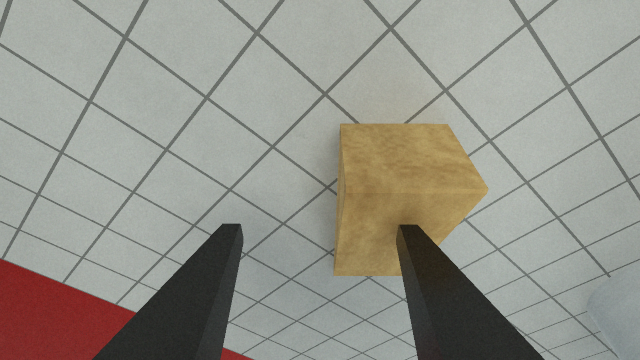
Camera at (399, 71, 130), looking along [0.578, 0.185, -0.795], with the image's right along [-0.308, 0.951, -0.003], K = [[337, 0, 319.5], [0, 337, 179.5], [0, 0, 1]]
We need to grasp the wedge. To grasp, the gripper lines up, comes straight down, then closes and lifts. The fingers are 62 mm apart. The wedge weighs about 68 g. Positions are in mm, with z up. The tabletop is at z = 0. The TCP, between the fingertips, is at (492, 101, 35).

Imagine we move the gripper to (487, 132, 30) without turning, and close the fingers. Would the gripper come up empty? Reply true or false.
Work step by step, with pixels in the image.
Open fingertips: (321, 229) and (469, 230)
Their height above the table: 30 mm
Way in: clear.
The fingers overlap it by 3 mm from their tips.
Width at the pads: 45 mm
Once gripped, the pads press on it head-on.
Weight: about 68 g
Center of mass: (388, 209), 3 mm horizontally from the middle of where it's gripped
The pads can hold that.
Answer: false
